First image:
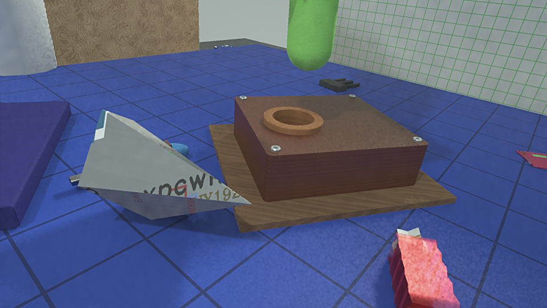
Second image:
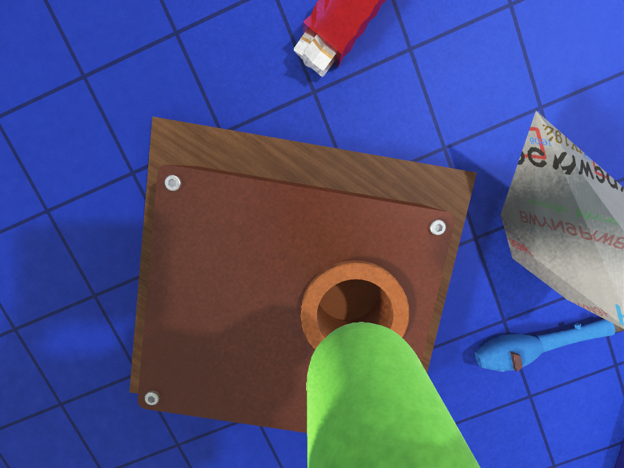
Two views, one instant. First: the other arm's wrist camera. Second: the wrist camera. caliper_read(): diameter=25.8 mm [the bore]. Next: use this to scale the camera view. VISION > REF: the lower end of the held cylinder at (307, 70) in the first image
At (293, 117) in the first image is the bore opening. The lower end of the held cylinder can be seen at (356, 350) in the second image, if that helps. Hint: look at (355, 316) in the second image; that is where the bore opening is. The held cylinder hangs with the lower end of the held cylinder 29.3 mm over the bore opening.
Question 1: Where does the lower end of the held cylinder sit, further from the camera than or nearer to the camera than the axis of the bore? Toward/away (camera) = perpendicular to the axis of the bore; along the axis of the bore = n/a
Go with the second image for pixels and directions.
nearer
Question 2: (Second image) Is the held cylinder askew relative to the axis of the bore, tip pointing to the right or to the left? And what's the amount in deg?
left, 0.6°
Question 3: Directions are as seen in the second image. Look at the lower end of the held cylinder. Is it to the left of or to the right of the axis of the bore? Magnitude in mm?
left, 2 mm
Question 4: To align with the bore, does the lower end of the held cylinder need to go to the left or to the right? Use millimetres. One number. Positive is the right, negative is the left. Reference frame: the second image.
2
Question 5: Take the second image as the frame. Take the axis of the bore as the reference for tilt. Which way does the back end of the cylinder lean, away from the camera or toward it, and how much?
Away from the camera, 2.5 degrees.
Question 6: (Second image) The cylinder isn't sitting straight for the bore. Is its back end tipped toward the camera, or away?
Away
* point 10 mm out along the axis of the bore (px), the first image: (295, 101)
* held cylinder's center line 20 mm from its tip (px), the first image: (311, 32)
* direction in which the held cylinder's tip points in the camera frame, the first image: [-0.05, 0.89, 0.45]
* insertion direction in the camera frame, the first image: [-0.08, 0.88, 0.47]
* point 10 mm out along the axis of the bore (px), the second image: (359, 329)
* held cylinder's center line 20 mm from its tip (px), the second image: (371, 406)
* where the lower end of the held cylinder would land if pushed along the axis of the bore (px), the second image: (345, 306)
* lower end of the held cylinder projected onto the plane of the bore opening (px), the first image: (301, 118)
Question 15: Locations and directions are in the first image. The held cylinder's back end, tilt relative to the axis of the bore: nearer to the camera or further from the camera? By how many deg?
further, 1.2°
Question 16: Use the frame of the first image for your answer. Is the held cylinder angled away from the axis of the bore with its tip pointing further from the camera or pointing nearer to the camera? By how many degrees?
nearer, 1.2°
